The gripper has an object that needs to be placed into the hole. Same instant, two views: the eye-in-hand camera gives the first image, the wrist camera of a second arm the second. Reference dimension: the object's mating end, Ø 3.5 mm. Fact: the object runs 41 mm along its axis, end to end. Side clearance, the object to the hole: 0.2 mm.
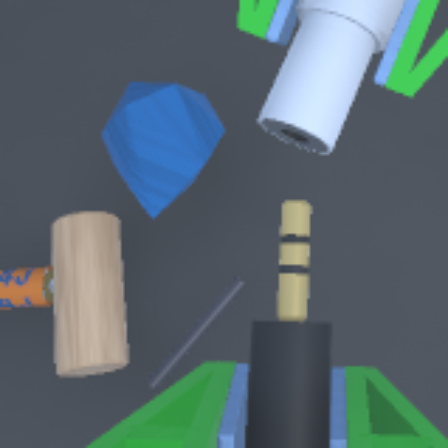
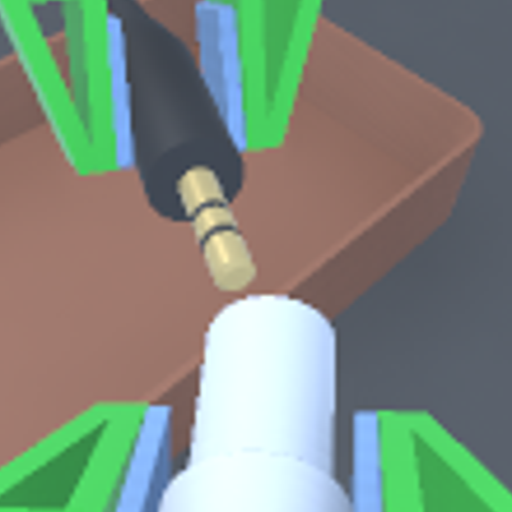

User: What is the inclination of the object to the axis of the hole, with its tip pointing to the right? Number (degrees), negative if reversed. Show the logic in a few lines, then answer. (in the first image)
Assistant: Tip at (296, 200)
20 mm back along its center line: (289, 376)
If it were straight, that would be at (228, 362)
The difference has a component of 62.0 px to the right
At about 8.8 px/mm, that's 62.0 / 8.8 = 7.0 mm
Its tail end leans asin(7.0 / 20) = 20° that way, so its tip points to the left
So: -20

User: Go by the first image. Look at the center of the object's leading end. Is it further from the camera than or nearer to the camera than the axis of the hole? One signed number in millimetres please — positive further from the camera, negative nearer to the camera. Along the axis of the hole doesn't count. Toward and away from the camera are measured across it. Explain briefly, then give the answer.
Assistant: The first image: tip at (296, 200), hole at (294, 135)
The second image: tip at (236, 279), hole at (271, 343)
Let g be the gap along the axis, d the offset away from the first image's camera, and s the offset to the right in the first image
s ≈ 3.4 mm
In the first image it looks 7.1 mm out along the axis: 0.97 g + 0.23 d = 7.1
In the second image it looks 4.9 mm out along the axis: 0.72 g - 0.69 d - 0.09 s = 4.9
Solving: g = 7.3 mm, d = 0.1 mm
So: 0.1
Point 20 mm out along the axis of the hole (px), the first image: (228, 289)
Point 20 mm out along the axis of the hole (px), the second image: (285, 182)
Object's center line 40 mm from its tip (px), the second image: (138, 41)
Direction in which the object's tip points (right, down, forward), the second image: [0.33, 0.45, -0.83]
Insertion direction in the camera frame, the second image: [-0.02, 0.49, -0.87]
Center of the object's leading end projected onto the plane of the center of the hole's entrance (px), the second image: (228, 344)
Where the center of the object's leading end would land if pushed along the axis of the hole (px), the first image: (319, 146)
